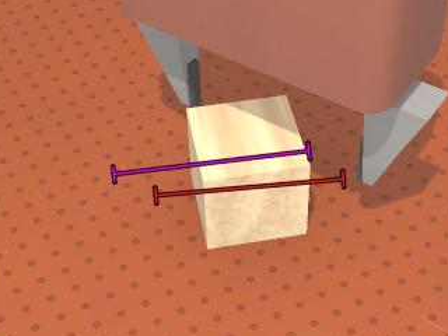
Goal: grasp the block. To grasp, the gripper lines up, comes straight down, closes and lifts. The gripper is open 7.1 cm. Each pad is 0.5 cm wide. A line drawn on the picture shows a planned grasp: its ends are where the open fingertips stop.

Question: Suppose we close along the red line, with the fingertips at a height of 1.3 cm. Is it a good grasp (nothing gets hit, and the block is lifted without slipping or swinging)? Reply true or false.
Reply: true
